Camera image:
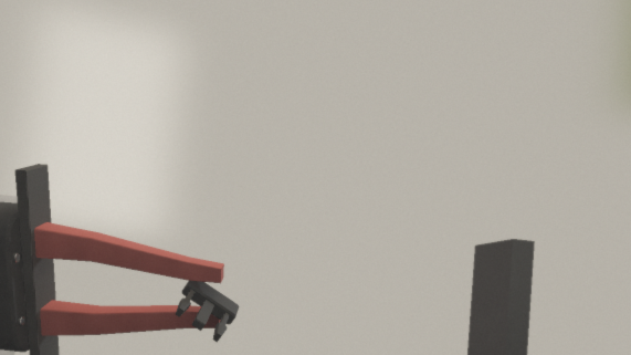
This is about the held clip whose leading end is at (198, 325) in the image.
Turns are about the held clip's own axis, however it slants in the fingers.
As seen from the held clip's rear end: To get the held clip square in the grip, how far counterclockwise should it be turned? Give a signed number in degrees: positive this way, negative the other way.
-30.7
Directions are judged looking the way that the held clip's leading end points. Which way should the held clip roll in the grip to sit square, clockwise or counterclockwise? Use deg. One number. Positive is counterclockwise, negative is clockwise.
-30.7
